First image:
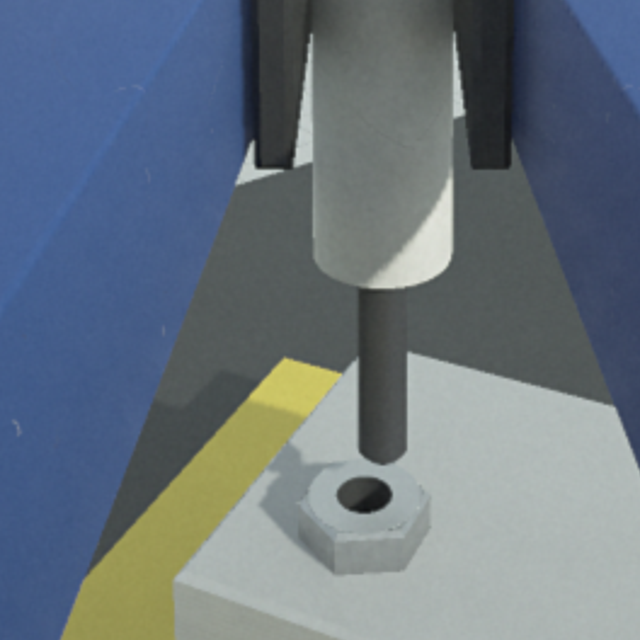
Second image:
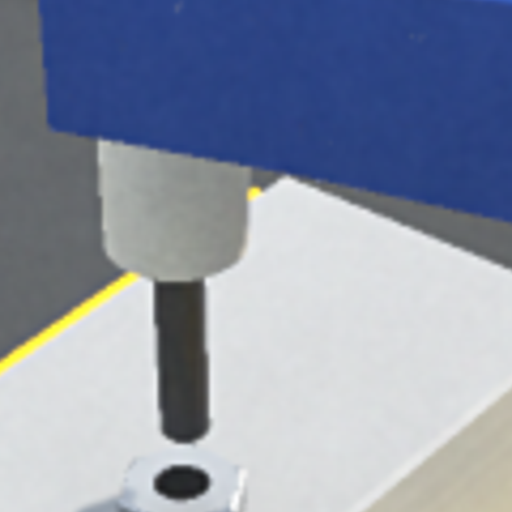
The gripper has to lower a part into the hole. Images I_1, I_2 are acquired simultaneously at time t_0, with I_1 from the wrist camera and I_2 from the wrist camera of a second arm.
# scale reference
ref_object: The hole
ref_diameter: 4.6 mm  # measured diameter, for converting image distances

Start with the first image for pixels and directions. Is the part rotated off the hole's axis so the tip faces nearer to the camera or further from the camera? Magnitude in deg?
0°

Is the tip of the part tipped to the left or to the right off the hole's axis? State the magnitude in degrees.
0°

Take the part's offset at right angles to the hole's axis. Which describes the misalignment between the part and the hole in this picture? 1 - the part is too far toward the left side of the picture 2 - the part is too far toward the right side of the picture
2

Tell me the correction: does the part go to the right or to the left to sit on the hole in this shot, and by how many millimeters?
To the left, 1.5 millimeters

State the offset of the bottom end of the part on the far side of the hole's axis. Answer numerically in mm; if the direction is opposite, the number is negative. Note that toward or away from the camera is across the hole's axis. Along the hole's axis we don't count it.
0.0
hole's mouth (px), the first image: [364, 495]
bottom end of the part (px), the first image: [382, 453]
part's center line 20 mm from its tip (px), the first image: [382, 228]
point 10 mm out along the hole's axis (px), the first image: [364, 385]
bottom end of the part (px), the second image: [185, 433]
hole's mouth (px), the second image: [181, 483]
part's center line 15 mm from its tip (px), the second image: [178, 274]
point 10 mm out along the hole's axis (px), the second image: [177, 381]
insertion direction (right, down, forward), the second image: [0.02, 0.72, 0.69]
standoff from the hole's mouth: 3.8 mm
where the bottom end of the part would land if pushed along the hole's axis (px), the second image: [186, 471]
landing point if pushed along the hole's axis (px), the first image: [382, 495]
